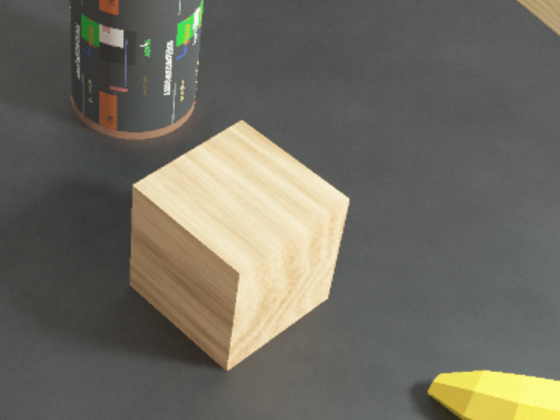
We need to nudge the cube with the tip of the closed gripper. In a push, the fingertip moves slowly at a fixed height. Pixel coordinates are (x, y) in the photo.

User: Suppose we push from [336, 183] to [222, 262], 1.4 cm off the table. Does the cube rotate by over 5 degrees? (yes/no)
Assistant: yes
